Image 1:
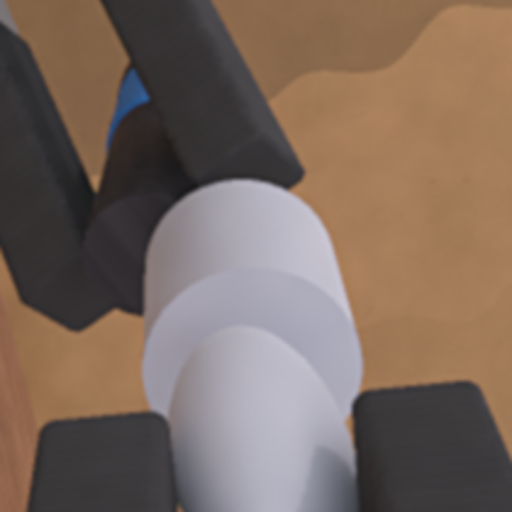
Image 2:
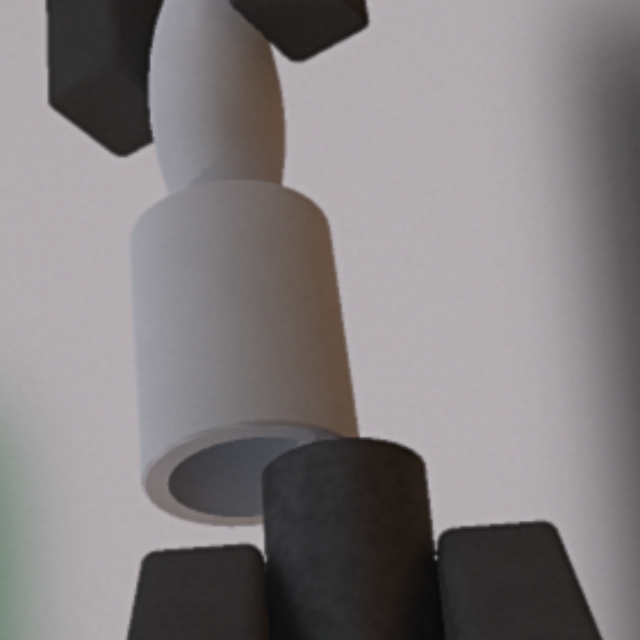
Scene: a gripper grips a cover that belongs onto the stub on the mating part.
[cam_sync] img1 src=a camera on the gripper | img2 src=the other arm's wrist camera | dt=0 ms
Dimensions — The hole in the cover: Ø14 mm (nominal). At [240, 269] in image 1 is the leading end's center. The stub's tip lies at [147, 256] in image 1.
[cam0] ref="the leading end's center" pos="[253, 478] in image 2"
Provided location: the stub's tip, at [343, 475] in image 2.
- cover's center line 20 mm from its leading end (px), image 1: [250, 351]
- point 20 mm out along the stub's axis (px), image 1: [134, 338]
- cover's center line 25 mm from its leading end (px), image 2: [229, 233]
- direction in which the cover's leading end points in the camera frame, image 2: [0.11, 0.84, -0.53]
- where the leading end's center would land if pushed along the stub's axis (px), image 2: [255, 512]
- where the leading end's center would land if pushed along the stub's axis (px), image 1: [240, 258]

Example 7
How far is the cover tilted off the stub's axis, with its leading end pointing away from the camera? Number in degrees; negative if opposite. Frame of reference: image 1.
0.9

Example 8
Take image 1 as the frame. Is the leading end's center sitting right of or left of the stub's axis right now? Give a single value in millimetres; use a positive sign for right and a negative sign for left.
9.1

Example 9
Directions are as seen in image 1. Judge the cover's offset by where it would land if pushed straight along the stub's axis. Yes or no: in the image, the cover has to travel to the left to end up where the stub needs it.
Yes

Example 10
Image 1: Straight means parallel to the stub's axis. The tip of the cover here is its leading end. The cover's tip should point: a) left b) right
b
